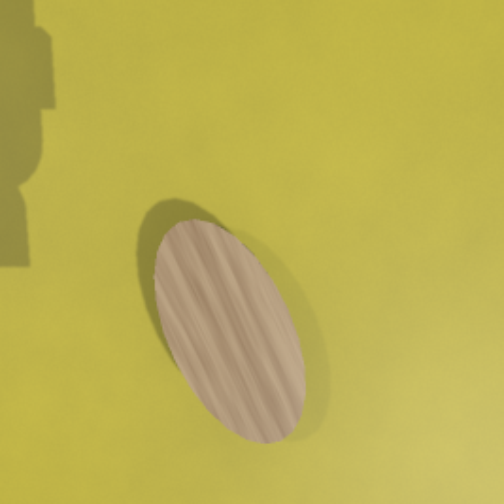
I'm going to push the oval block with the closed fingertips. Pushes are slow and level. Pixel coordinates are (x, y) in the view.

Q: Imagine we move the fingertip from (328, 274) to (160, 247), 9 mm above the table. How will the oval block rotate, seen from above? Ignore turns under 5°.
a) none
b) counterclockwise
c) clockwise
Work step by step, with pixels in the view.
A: In the view, it goes mostly left.
The center of mass is at (231, 332).
The push's line passes above the center of mass.
Pushing left, above the center of mass, turns it counterclockwise.
Answer: b
